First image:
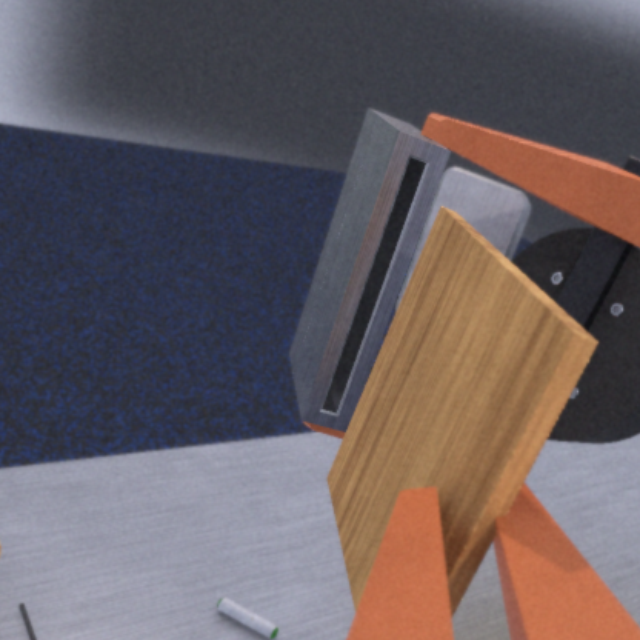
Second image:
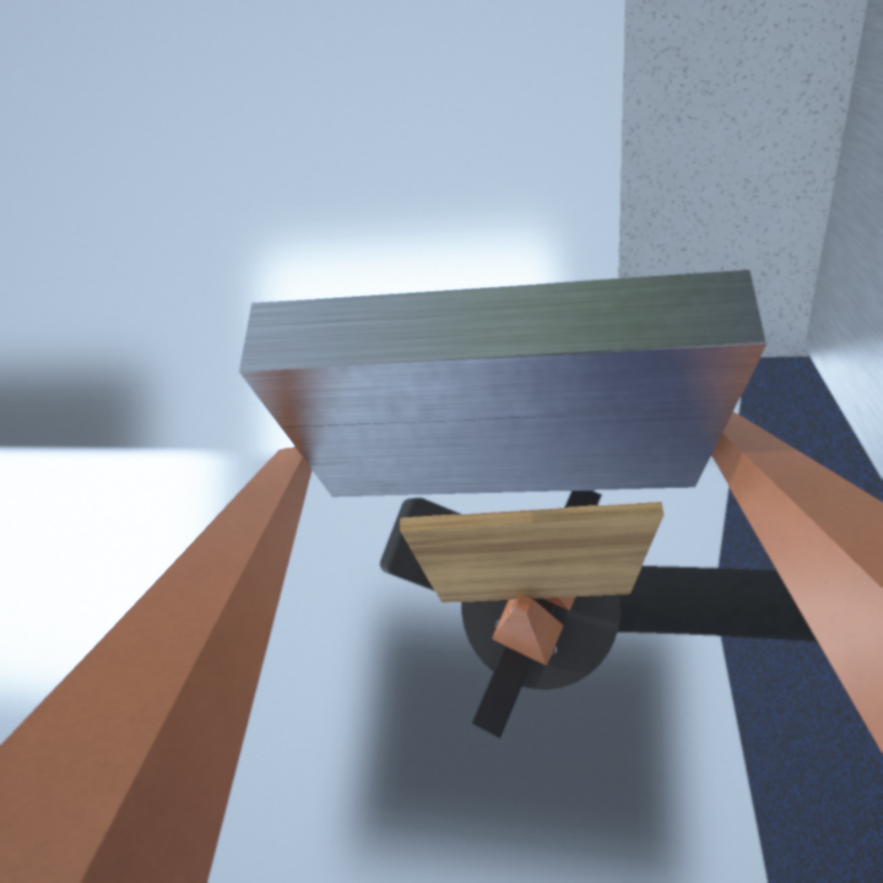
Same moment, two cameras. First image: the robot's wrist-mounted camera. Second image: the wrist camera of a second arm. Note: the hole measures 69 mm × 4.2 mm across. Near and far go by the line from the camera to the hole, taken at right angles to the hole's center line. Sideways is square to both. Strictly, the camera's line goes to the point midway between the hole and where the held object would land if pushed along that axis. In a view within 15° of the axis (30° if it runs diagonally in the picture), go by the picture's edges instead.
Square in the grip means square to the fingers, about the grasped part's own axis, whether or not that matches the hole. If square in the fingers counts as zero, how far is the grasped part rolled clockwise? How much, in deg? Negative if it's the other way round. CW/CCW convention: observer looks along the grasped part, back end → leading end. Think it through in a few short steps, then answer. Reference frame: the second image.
Across its leading end, its midline runs from (400, 524) to (663, 508)
Square in the fingers, that would run from (415, 468) to (656, 570)
So it's rolled about 28° clockwise
So: 28
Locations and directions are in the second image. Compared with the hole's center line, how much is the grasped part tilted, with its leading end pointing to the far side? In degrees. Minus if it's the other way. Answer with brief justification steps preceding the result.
Leading end at (528, 516)
50 mm back along its center line: (532, 569)
If it were straight, that would be at (532, 569)
The difference has a component of 0.0 px to the near side
At about 3.0 px/mm, that's 0.0 / 3.0 = 0.0 mm
Its back end leans asin(0.0 / 50) = 0° that way
So: 0
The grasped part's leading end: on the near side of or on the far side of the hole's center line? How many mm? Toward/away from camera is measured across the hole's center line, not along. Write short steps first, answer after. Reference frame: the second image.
The second image: leading end at (528, 516), hole at (506, 464)
The first image: leading end at (387, 353), hole at (371, 294)
Let g be the gap along the axis, d the offset away from the second image's camera, and s the offset to the right in the second image
s ≈ 4.1 mm
In the second image it looks 14.2 mm out along the axis: 0.42 g - 0.91 d + 0.03 s = 14.2
In the first image it looks -2.8 mm across the axis (right is positive): -0.65 d - 0.76 s = -2.8
Solving: g = 32.5 mm, d = -0.5 mm
So: Near side, 0.5 mm
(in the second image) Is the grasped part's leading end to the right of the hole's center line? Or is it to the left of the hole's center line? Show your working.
Leading end at (528, 516), hole at (506, 464)
Gap along the axis ≈ 32.9 mm
Pushed straight in, it lands at (525, 464)
Its miss has a component of 18.6 px right
Scale that way ≈ 4.56 px/mm
Offset = 18.6 / 4.56 = 4.1 mm
So: Right
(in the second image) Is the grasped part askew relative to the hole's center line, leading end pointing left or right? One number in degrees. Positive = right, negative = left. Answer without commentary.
0
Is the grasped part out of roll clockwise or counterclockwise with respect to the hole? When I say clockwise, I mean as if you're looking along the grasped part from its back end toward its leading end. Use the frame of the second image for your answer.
Clockwise
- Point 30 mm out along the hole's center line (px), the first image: (390, 332)
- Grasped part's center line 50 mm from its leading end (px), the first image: (432, 452)
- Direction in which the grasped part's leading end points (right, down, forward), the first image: [-0.18, -0.49, 0.85]
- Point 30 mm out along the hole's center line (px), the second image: (512, 512)
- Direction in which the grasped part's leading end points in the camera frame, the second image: [-0.14, -0.44, -0.89]
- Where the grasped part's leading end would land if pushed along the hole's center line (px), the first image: (366, 309)
